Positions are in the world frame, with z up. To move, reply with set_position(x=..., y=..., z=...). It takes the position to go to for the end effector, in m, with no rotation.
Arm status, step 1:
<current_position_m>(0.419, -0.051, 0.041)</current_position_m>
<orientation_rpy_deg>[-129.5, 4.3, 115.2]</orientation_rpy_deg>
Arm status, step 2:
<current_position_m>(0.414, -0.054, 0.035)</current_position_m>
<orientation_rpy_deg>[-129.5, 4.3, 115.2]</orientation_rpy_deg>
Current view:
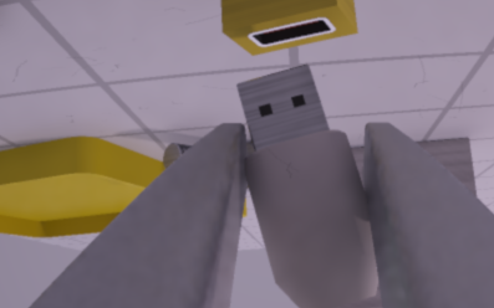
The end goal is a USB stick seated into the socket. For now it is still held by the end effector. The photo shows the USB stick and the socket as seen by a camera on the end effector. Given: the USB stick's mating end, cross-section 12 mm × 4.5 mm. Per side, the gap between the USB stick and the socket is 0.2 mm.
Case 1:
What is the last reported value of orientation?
[-129.5, 4.3, 115.2]

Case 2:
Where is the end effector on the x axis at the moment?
0.414 m

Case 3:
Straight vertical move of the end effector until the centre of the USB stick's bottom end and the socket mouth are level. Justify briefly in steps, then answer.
Now at (0.414, -0.054, 0.035)
Move by (0.000, 0.000, -0.008)
x: 0.414 + 0.000 = 0.414
y: -0.054 + 0.000 = -0.054
z: 0.035 - 0.008 = 0.027
So: set_position(x=0.414, y=-0.054, z=0.027)

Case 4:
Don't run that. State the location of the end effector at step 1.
(0.419, -0.051, 0.041)

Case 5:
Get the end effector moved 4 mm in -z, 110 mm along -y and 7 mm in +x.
set_position(x=0.421, y=-0.164, z=0.031)
